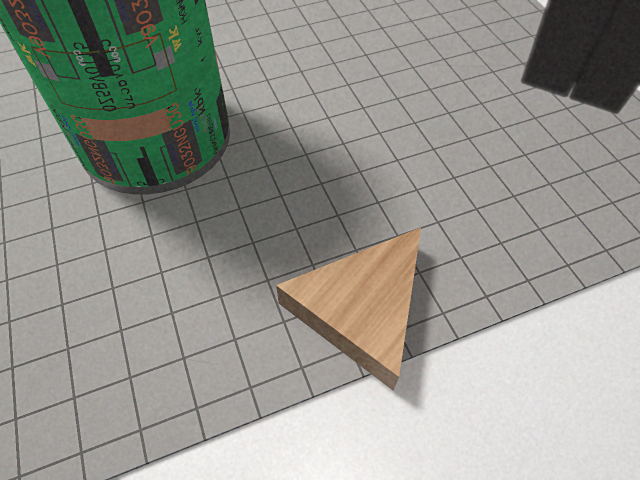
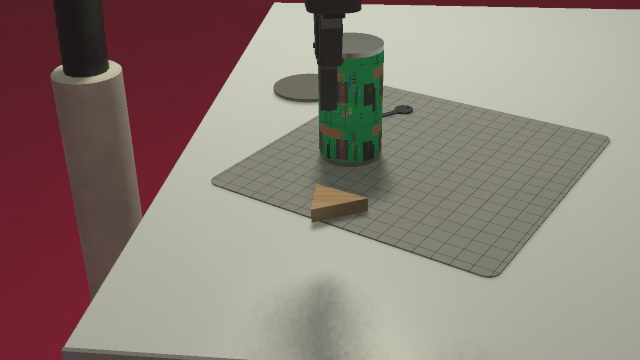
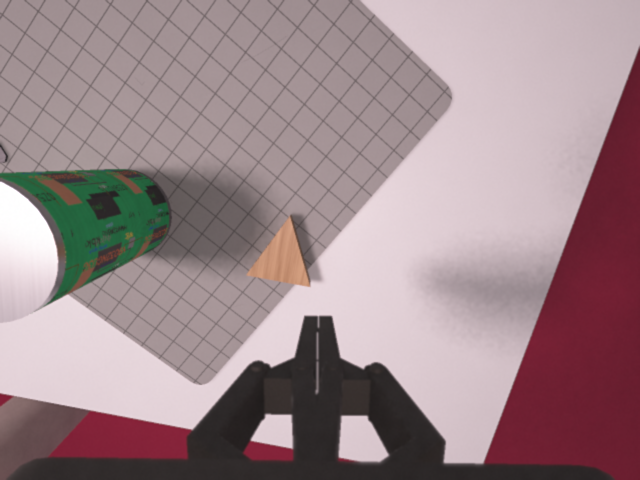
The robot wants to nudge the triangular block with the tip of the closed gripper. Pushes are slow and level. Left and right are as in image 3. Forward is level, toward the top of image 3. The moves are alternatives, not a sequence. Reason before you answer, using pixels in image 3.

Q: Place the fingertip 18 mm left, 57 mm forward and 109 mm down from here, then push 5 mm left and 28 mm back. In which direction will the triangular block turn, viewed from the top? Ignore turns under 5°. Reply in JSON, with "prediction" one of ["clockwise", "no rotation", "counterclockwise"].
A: Center of mass: (282, 257)
Path: (294, 190) to (287, 228)
The line of the push goes through the center of mass.
That leaves almost no lever to turn it.
Answer: {"prediction": "no rotation"}

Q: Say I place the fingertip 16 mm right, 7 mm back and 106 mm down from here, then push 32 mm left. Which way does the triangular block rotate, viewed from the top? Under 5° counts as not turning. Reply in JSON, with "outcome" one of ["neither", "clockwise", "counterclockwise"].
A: Center of mass: (282, 257)
Path: (339, 274) to (298, 274)
Looking along the push, its line passes 12 mm left of the center of mass.
Pushing on the left turns it clockwise.
Answer: {"outcome": "clockwise"}
